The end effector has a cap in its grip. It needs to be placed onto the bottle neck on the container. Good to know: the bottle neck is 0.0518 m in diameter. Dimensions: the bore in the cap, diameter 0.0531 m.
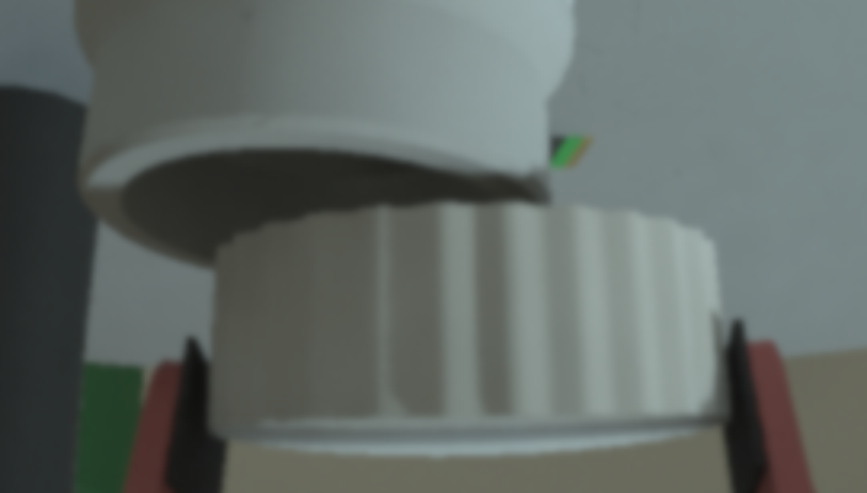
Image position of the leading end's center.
x=465, y=270

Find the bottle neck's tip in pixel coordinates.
x=313, y=222

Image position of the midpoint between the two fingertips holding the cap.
x=466, y=373

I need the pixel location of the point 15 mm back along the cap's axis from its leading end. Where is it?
x=468, y=396

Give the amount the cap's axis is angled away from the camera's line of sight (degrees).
77

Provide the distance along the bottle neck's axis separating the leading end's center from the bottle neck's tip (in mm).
2.2

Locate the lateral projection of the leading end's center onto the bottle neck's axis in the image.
x=312, y=241

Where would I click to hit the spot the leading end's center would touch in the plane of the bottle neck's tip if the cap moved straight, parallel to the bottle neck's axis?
x=464, y=252

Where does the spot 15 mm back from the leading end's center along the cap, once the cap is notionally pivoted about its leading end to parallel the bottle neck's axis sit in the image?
x=468, y=394

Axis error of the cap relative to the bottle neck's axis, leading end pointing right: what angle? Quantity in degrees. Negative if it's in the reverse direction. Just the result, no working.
0

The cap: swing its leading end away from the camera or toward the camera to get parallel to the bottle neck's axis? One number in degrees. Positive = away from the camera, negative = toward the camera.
4

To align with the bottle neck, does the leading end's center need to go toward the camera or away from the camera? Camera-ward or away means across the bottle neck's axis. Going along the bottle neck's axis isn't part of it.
Toward

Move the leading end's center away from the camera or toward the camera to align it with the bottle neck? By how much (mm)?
9.7 mm toward
